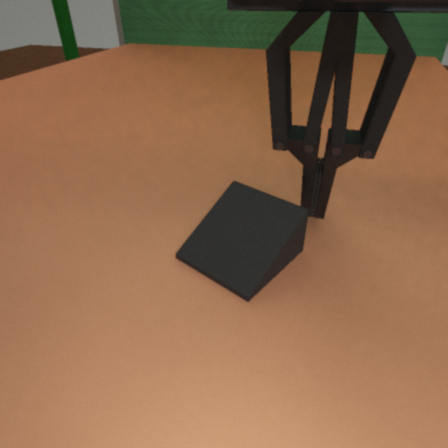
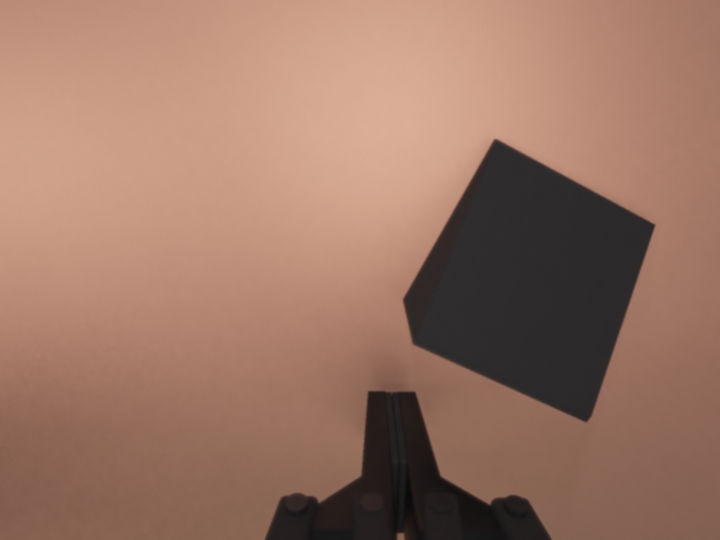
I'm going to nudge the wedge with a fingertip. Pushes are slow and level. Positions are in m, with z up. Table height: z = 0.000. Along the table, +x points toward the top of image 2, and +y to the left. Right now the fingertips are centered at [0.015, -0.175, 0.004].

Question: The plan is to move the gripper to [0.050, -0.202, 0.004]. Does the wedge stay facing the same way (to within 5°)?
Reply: Yes.

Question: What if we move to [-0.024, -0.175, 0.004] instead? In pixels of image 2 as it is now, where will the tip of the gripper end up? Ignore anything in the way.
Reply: [387, 521]

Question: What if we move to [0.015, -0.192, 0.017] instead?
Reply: [455, 454]
